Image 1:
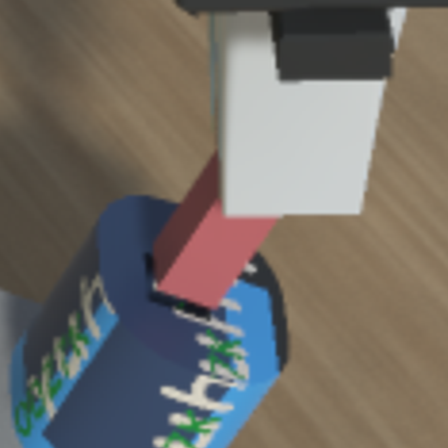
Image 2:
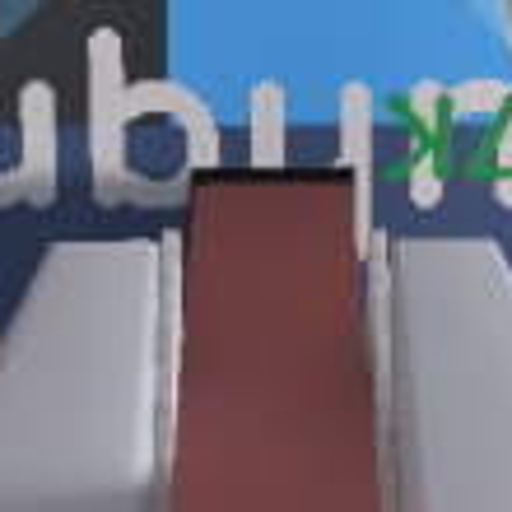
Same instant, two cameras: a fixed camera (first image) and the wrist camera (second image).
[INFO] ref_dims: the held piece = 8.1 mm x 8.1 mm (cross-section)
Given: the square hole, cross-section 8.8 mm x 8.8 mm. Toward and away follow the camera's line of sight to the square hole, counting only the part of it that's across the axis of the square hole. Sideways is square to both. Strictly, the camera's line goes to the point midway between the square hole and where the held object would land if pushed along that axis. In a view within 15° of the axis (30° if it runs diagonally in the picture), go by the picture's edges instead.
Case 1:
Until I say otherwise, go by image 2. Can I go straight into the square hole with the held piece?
Yes. It's lined up and straight, so slide it straight in.

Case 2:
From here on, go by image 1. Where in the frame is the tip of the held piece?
(183, 277)

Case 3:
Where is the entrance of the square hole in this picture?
(177, 286)

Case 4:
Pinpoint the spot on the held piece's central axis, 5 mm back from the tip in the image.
(201, 250)

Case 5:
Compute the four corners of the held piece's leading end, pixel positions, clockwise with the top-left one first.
(152, 245), (209, 265), (214, 310), (156, 289)

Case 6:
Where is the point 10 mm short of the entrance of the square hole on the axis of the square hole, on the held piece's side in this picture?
(213, 232)

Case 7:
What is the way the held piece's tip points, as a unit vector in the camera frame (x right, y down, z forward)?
[-0.38, 0.76, 0.53]

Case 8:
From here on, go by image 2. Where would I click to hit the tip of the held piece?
(273, 257)

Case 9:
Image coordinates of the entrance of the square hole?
(272, 246)

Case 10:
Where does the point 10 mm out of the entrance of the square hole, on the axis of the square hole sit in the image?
(272, 312)

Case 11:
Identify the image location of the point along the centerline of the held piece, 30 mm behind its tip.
(275, 491)

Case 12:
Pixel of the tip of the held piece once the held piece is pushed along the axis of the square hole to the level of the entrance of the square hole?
(273, 246)

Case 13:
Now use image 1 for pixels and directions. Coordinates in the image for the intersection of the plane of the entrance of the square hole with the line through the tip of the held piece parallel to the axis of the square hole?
(176, 287)
